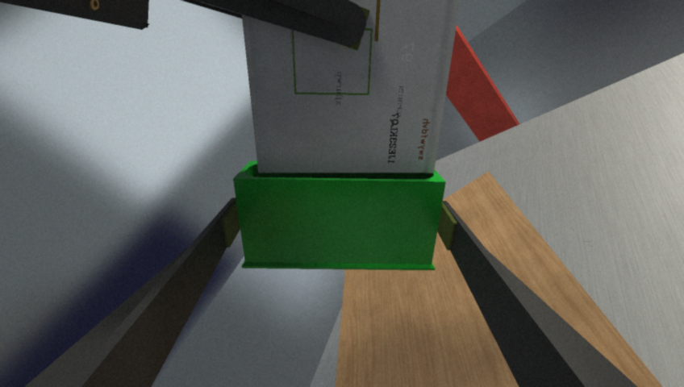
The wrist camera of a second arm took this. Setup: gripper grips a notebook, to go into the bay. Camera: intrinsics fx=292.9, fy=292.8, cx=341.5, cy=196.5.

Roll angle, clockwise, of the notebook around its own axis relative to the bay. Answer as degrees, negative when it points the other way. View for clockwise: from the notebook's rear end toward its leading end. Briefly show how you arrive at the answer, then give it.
Across its leading end, its midline runs from [260, 168] to [428, 168]
Matched to the bay, that would run from [261, 166] to [429, 169]
So it's rolled about 3° anticlockwise
Answer: -3
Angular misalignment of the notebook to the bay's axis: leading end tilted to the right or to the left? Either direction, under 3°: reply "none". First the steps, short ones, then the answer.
Leading end at [345, 168]
30 mm back along its center line: [346, 104]
If it were straight, that would be at [346, 104]
The difference has a component of 0.0 px to the right
At about 2.24 px/mm, that's 0.0 / 2.24 = 0.0 mm
Its rear end leans asin(0.0 / 30) = 0° that way
Answer: none
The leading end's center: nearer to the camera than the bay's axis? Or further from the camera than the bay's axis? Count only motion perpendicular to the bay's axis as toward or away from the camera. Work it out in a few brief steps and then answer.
Leading end at [345, 168], bay at [339, 170]
Gap along the axis ≈ 0.2 mm
Pushed straight in, it lands at [345, 168]
Its miss has a component of 2.0 px further from the camera
Scale that way ≈ 0.67 px/mm
Offset = 2.0 / 0.67 = 3.0 mm
Answer: further
